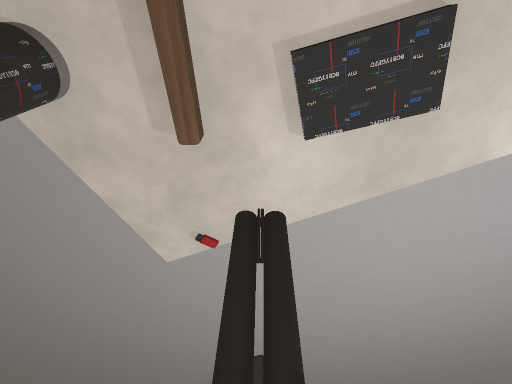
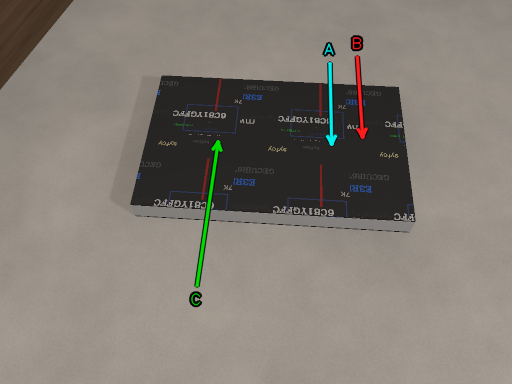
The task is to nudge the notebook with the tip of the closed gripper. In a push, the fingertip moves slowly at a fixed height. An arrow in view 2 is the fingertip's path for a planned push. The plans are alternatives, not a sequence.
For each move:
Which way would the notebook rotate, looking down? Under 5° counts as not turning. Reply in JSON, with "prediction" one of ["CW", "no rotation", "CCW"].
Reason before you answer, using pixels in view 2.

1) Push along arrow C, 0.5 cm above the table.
Center of mass: [275, 147]
Path: [197, 285] to [218, 141]
Looking along the push, its line passes 3.1 cm left of the center of mass.
Pushing on the left turns it clockwise.
Answer: {"prediction": "CW"}

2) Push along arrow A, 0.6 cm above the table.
Center of mass: [275, 147]
Path: [330, 63] to [331, 144]
Looking along the push, its line passes 3.0 cm left of the center of mass.
Pushing on the left turns it clockwise.
Answer: {"prediction": "CW"}
